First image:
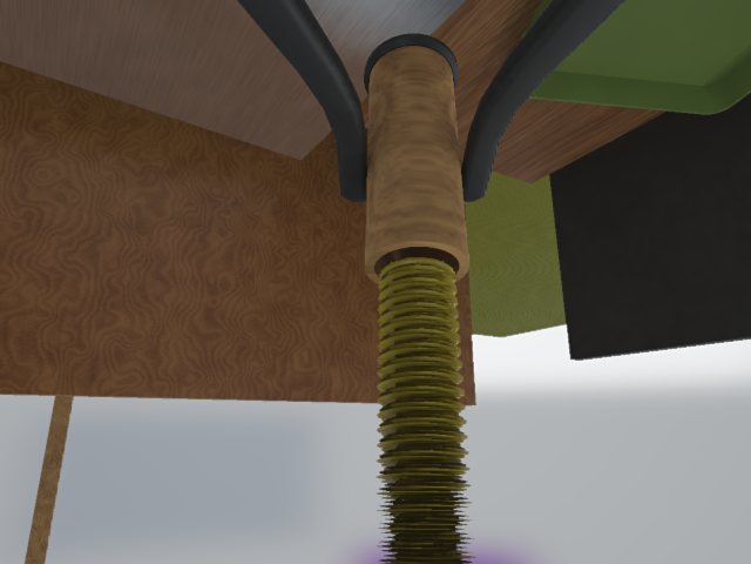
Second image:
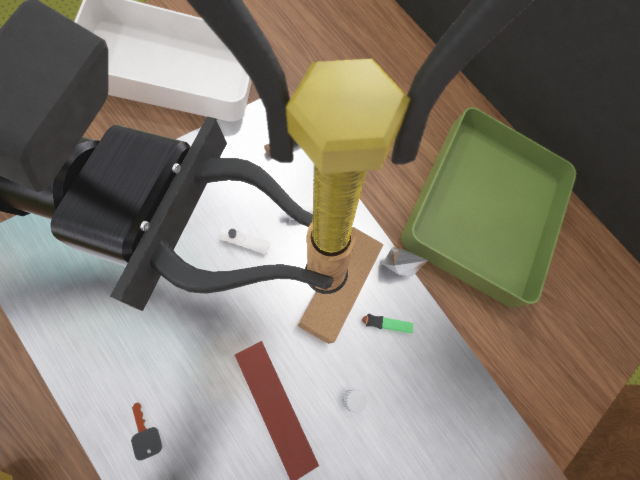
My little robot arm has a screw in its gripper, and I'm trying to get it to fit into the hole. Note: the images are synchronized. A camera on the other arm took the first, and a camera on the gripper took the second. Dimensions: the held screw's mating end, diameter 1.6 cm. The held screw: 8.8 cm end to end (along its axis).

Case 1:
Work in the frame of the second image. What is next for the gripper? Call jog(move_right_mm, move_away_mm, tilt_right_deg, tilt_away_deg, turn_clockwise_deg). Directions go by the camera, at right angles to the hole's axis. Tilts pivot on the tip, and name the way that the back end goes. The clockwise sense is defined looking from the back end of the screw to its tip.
jog(0.0, 0.0, 0, 0, 0)
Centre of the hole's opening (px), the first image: [416, 268]
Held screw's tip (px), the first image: [416, 274]
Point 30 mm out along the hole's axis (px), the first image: [421, 416]
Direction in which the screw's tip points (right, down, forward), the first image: [0.01, -0.89, 0.46]
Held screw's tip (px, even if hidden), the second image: [331, 235]
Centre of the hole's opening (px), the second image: [330, 237]
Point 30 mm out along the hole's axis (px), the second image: [334, 207]
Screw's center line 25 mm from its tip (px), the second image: [334, 211]
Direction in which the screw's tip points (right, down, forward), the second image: [-0.02, 0.35, 0.94]
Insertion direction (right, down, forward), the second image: [-0.02, 0.35, 0.94]
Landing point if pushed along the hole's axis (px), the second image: [330, 237]
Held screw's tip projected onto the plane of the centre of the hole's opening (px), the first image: [416, 268]
